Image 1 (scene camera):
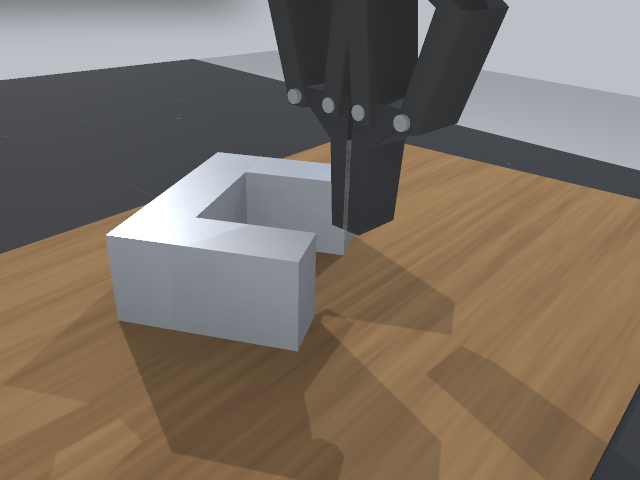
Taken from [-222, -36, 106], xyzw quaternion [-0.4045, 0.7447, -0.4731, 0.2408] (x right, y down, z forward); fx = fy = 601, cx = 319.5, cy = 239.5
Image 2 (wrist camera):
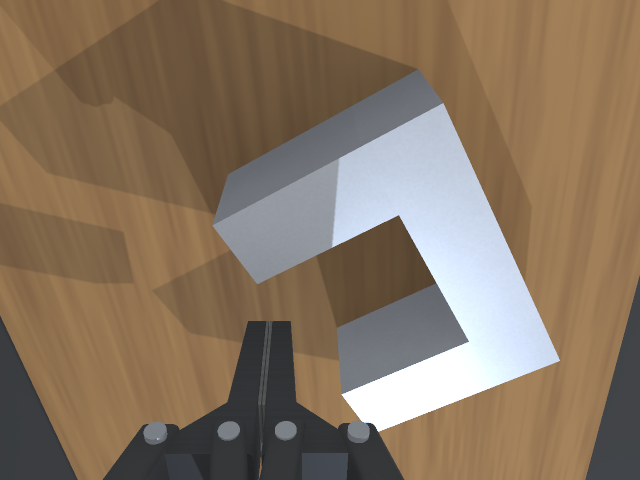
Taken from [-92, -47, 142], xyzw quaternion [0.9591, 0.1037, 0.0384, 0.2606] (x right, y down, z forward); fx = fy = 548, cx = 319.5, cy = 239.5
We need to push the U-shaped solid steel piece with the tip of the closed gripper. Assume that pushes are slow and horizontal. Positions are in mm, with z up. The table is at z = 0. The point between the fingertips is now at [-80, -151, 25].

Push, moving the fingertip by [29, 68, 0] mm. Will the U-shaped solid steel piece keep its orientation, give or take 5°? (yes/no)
no
